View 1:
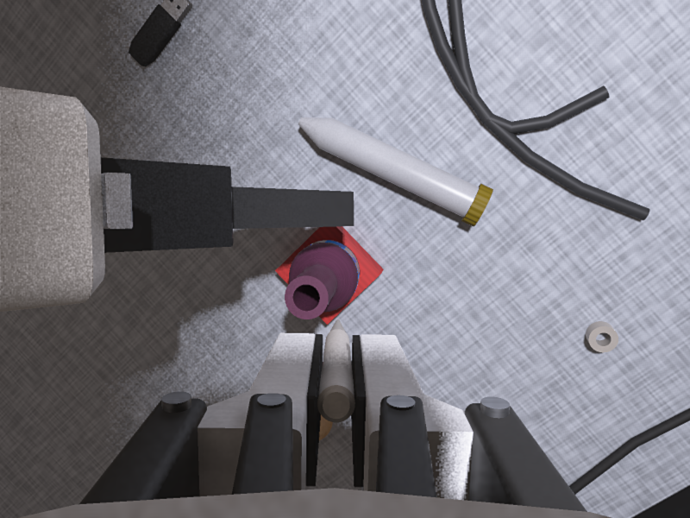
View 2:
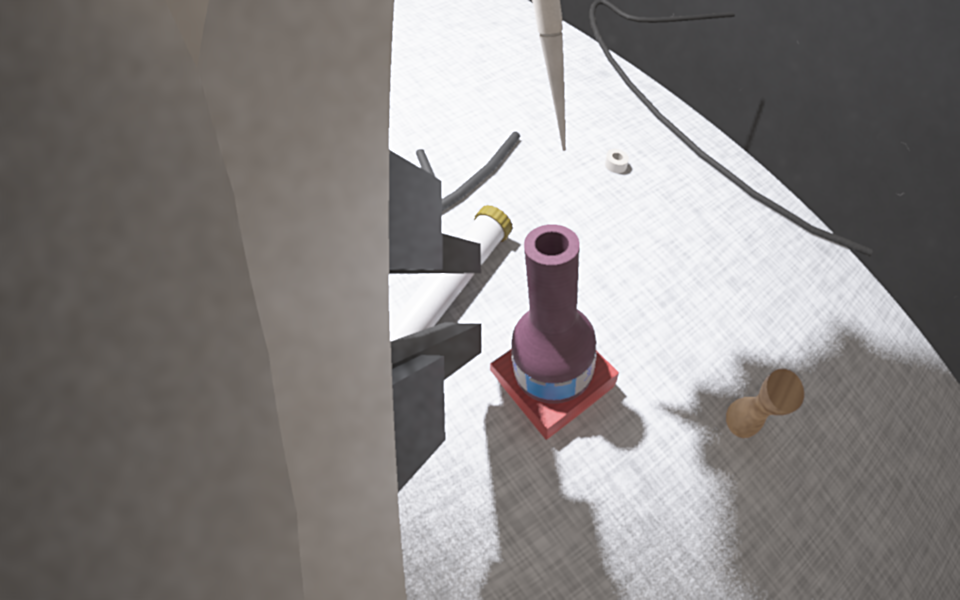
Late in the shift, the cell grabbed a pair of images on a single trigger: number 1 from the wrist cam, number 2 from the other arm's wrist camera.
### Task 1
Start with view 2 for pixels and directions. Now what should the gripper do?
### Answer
Tilt the gripped dispenser's rear end 4° to the right and 5° toward the viewer, pivoting on its tip. Shift the gripped dispenser 4.7 mm to the left and 15.0 mm toward the viewer. Then guide it straight in.
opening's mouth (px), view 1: [306, 297]
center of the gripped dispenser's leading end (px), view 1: [337, 321]
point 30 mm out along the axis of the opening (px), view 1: [293, 312]
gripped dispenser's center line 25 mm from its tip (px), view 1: [337, 333]
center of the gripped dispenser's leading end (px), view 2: [564, 150]
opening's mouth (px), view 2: [551, 243]
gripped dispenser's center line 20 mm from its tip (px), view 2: [557, 90]
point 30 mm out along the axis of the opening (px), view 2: [548, 167]
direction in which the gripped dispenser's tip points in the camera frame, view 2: [0.18, 0.68, 0.71]
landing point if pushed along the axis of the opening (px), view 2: [565, 211]
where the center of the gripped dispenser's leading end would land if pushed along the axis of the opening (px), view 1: [343, 307]

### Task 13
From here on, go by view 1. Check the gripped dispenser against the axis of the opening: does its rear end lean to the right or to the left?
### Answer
right

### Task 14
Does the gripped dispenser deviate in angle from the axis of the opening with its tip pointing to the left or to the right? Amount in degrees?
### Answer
5° left

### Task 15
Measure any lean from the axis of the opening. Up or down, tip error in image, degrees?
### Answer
Down 4°
